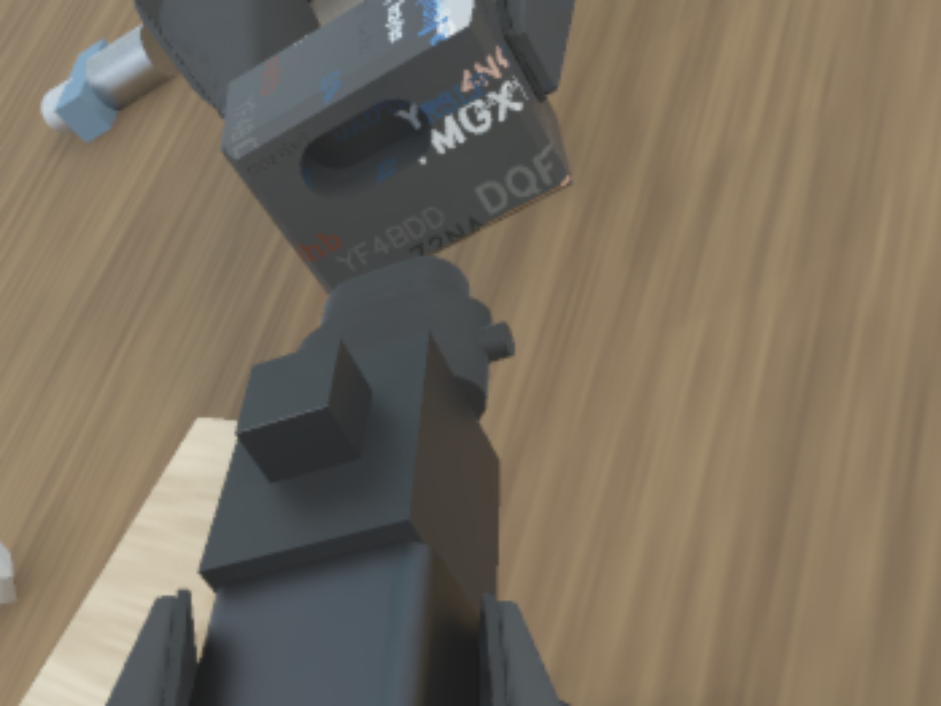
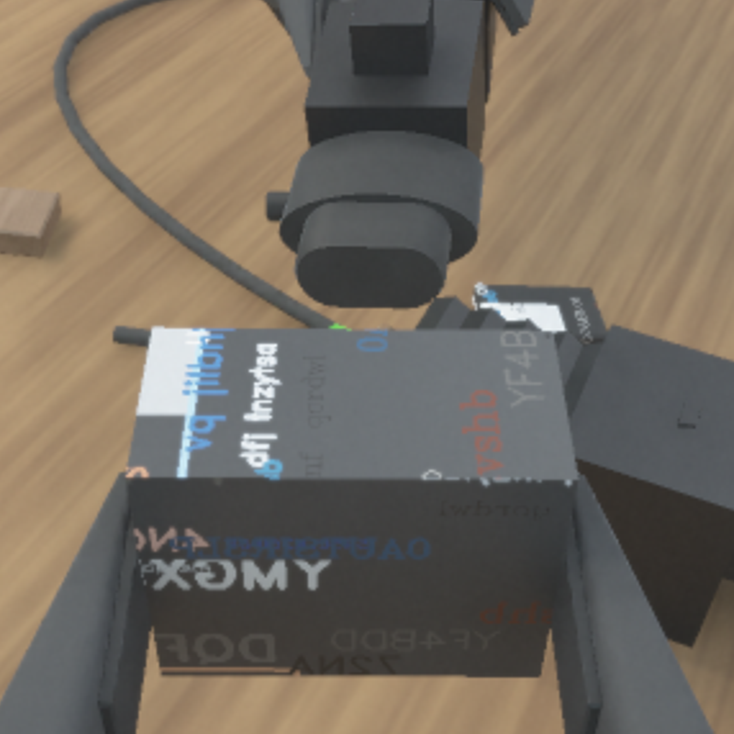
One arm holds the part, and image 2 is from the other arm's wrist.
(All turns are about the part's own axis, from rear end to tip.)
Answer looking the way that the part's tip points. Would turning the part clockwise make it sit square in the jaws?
Yes
